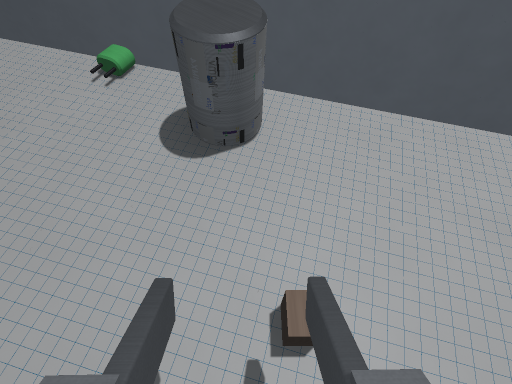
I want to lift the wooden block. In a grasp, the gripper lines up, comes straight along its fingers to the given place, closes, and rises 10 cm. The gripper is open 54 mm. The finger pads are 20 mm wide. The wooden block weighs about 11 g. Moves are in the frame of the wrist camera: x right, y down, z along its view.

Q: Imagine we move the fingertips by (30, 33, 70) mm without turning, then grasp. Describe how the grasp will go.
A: It's held firmly, and lifts cleanly.

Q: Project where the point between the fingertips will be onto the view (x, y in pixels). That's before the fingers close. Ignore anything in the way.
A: (293, 311)

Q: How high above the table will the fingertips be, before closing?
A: 15 mm
